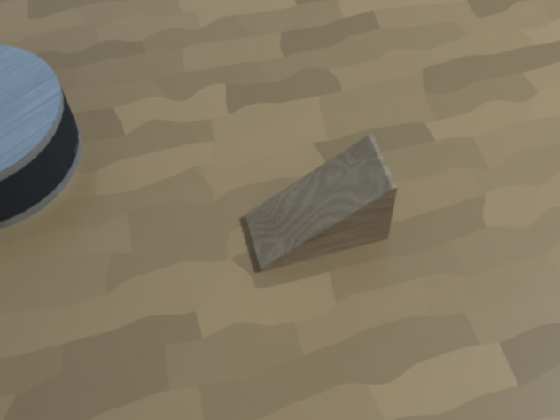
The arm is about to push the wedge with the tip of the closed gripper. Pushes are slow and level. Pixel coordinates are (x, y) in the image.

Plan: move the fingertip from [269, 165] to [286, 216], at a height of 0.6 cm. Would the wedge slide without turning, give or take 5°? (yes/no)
no
